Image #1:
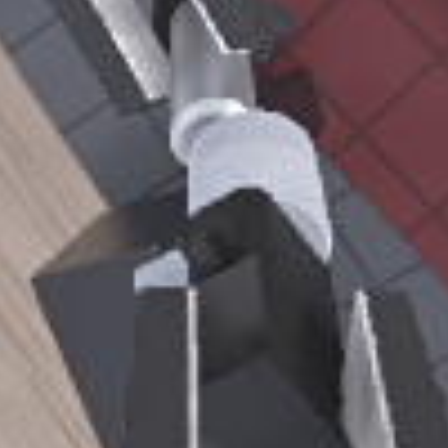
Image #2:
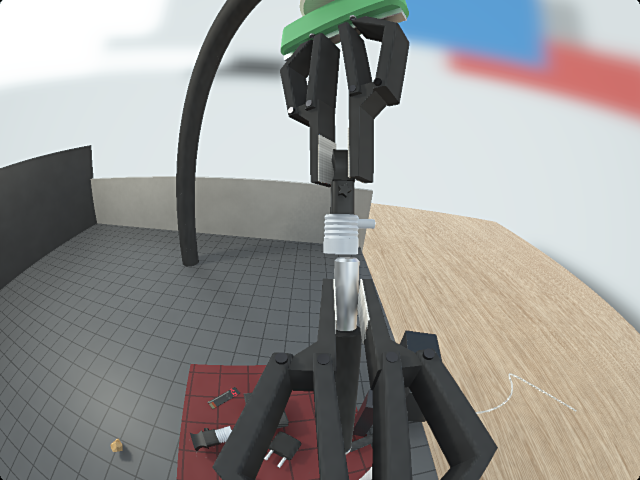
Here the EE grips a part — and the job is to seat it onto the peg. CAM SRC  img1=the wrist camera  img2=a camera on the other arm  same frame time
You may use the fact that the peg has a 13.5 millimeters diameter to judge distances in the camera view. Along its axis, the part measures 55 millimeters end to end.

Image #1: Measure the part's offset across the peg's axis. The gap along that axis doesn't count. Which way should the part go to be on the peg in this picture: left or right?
left

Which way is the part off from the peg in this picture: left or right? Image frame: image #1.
right

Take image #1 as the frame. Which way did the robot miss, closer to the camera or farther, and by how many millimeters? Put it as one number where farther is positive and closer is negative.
+3.1 mm
